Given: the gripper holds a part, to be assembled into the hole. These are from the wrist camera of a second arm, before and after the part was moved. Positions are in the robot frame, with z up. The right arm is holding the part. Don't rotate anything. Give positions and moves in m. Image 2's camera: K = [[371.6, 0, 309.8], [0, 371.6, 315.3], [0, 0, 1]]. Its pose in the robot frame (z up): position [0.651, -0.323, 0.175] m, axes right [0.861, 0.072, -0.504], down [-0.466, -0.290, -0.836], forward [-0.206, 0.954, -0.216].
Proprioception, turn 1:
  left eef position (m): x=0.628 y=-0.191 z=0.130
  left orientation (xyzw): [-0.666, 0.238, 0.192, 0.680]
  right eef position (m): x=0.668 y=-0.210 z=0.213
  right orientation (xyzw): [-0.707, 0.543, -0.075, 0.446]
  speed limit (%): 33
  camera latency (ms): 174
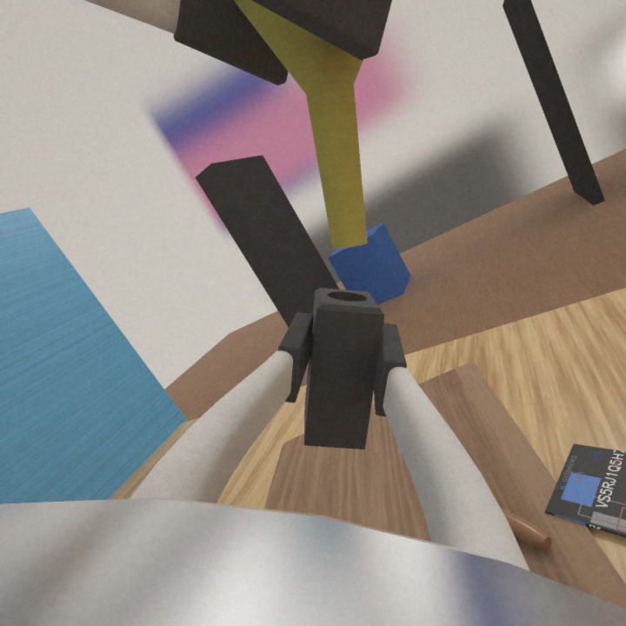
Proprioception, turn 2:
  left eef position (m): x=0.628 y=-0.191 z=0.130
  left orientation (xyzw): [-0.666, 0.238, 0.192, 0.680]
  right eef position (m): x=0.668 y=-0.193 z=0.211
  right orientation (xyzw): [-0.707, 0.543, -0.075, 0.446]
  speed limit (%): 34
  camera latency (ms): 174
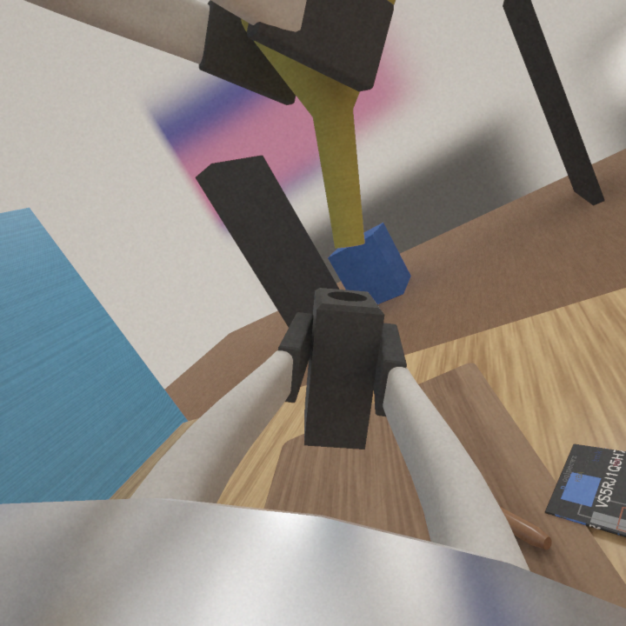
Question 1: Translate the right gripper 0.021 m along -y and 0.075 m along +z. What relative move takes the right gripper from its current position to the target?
x=0.000 y=-0.021 z=0.075
